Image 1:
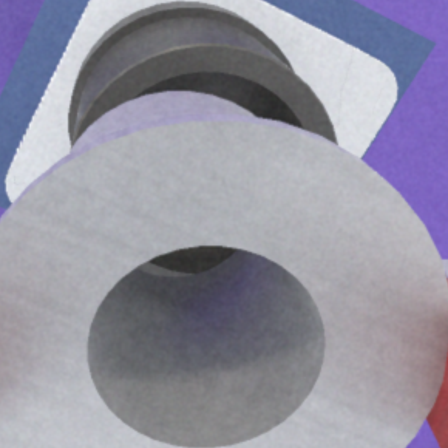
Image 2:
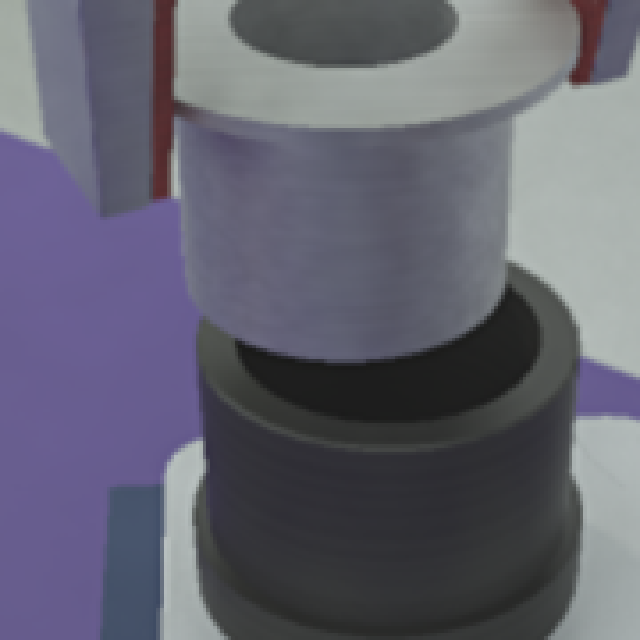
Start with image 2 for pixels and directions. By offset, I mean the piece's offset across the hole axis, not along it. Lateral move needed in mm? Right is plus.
4.9 mm

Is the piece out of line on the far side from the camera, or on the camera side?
On the camera side, 2.9 mm.

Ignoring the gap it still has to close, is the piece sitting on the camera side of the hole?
Yes
